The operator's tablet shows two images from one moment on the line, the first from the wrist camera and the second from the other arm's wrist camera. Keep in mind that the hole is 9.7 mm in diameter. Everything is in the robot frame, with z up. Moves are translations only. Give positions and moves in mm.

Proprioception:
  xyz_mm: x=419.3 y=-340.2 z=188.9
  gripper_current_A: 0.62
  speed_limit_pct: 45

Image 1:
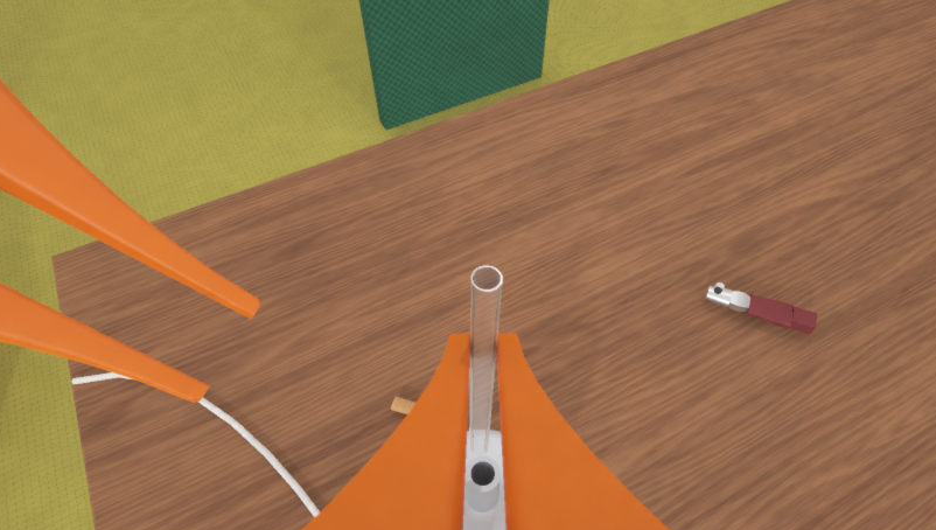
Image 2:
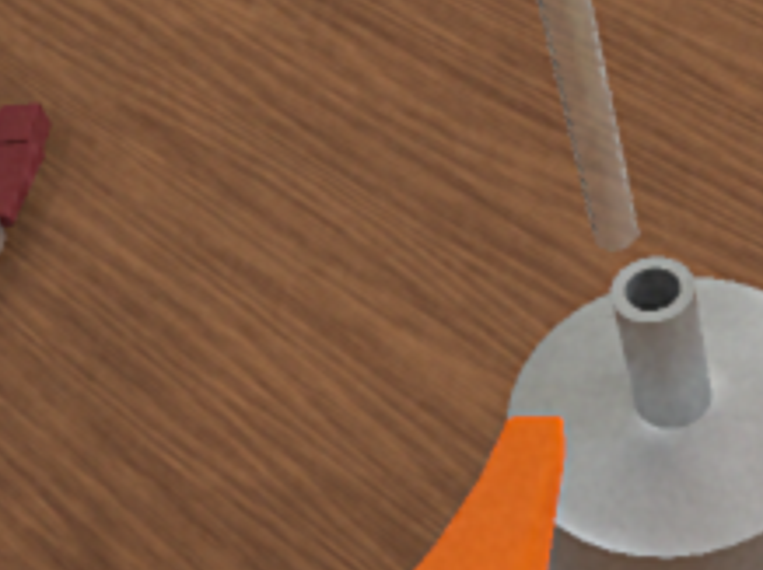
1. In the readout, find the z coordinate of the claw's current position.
188.9 mm

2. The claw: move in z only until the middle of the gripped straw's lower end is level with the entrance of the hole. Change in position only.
x=0.0 y=0.0 z=-18.0
